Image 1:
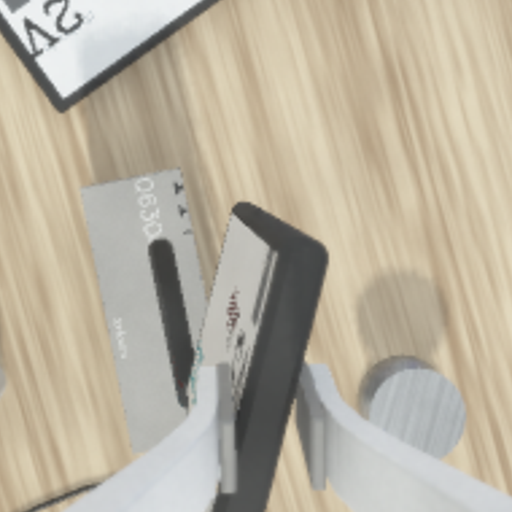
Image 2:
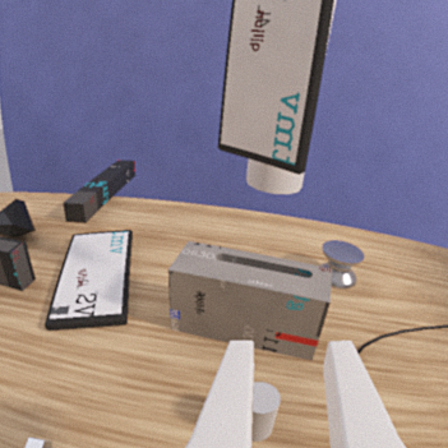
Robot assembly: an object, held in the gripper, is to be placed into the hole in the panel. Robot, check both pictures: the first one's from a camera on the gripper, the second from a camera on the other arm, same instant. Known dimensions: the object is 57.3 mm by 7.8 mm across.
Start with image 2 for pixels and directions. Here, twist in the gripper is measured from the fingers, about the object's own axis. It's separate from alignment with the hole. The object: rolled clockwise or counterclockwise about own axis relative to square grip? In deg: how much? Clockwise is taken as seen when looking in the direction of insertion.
15° clockwise
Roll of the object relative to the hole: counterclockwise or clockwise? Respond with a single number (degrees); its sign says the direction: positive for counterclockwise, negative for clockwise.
-25
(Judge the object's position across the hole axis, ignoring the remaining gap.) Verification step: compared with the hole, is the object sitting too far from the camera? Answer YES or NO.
YES
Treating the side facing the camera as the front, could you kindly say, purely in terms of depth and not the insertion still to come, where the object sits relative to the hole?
Behind it
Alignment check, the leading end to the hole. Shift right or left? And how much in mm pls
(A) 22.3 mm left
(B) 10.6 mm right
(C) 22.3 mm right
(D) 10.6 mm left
B
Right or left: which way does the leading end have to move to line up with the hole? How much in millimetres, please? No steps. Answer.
10.6 mm right
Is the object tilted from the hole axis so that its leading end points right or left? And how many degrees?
1° left
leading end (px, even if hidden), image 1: [222, 301]
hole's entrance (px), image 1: [175, 323]
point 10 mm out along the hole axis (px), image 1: [175, 328]
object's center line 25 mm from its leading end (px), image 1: [227, 316]
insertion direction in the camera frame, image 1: [-0.03, -0.01, 1.00]
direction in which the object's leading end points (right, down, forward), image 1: [-0.04, -0.01, 1.00]
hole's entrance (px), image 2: [264, 265]
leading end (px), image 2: [258, 160]
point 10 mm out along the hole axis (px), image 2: [266, 250]
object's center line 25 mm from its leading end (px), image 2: [264, 117]
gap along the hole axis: 57.5 mm
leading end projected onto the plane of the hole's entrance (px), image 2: [248, 247]
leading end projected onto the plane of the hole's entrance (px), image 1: [215, 277]
